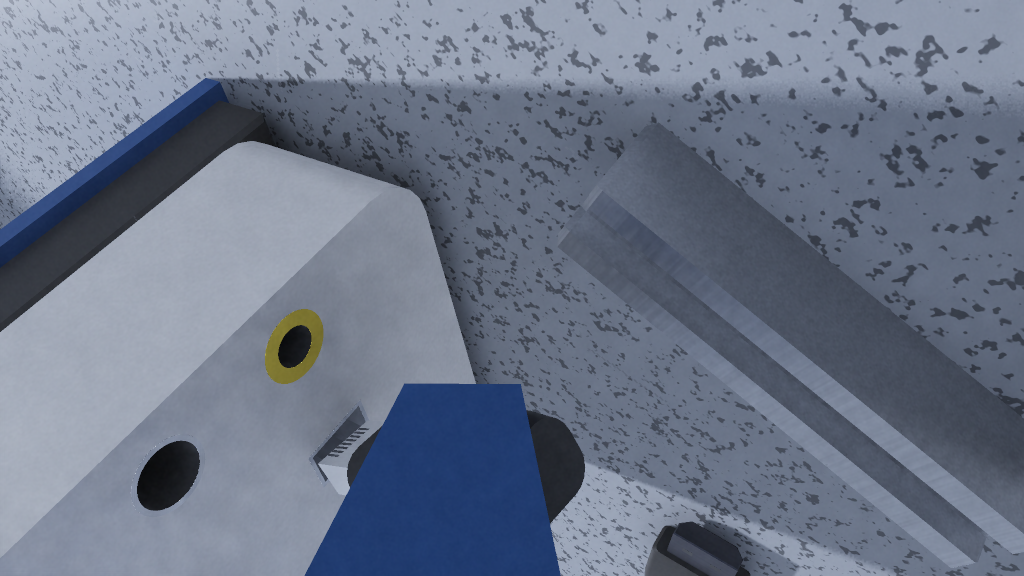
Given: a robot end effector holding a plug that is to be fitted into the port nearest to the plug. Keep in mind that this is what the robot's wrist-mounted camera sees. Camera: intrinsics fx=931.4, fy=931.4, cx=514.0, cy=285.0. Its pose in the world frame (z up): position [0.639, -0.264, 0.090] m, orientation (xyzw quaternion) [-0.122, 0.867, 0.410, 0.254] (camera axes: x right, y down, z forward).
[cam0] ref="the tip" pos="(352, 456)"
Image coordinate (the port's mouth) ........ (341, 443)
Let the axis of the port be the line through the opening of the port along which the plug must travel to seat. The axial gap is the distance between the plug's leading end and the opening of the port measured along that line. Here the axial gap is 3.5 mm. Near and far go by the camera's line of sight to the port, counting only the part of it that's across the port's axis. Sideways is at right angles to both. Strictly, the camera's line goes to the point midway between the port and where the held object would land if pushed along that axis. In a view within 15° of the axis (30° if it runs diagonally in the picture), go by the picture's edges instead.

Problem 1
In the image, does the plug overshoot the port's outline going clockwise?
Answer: Yes.

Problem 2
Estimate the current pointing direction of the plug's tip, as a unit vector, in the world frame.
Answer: [0.75, 0.66, -0.03]

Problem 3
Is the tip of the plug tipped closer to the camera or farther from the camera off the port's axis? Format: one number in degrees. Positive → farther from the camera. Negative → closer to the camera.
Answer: 30

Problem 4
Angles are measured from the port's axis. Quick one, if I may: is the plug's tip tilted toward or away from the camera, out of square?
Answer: Away

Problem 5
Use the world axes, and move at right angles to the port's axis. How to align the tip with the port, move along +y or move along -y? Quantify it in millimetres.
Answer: 0.1 mm -y

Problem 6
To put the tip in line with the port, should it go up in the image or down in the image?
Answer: up

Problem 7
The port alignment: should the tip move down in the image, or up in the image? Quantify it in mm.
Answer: 1.2 mm up

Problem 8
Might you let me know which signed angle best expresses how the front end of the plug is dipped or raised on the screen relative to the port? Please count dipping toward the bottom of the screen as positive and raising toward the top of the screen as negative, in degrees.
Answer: +10°

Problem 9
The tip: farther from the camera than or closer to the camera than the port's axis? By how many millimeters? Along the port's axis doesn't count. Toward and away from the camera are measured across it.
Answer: 0.4 mm closer

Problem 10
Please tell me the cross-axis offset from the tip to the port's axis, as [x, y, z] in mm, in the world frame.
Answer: [0.0, -0.1, -1.2]

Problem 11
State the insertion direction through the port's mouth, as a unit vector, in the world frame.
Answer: [0.98, 0.19, 0.00]

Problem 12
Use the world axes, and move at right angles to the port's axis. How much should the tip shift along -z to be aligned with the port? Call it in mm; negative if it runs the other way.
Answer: 1.2
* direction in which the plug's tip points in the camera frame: [-0.61, 0.09, 0.78]
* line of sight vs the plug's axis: 28°
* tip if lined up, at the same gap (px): (357, 451)
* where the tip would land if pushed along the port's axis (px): (337, 448)
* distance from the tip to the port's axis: 1.2 mm
